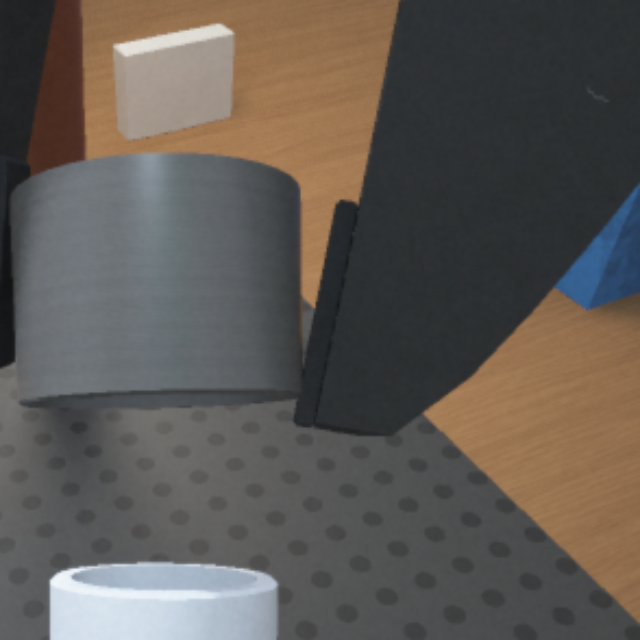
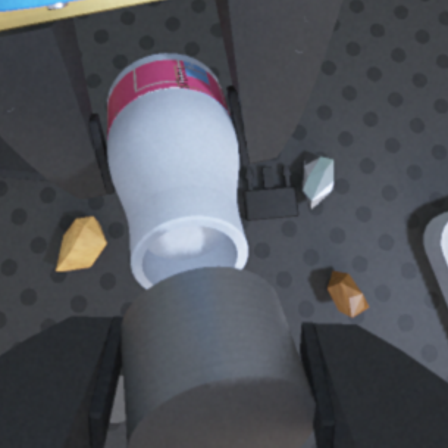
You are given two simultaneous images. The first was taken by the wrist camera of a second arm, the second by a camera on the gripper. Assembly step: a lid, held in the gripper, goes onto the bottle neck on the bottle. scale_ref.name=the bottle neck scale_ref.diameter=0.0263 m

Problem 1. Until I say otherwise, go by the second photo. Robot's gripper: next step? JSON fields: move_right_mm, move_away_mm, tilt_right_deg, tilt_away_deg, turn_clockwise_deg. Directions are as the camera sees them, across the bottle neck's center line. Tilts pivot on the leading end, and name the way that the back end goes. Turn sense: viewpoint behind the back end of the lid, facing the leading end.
{"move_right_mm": -0.3, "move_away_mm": 5.6, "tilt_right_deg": -2, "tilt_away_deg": 1, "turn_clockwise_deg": 0}
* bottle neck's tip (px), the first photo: (163, 576)
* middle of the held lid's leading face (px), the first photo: (160, 402)
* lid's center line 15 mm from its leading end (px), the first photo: (156, 260)
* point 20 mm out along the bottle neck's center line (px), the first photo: (165, 403)
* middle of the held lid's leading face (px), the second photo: (201, 322)
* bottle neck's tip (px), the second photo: (190, 261)
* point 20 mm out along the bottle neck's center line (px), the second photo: (203, 341)
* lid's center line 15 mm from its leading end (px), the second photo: (217, 399)
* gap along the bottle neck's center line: 19.8 mm
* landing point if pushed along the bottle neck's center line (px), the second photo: (189, 243)
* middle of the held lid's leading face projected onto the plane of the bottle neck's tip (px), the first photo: (158, 583)

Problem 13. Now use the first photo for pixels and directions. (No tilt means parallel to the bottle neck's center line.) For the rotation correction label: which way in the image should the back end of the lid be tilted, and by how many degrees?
Right, 2°
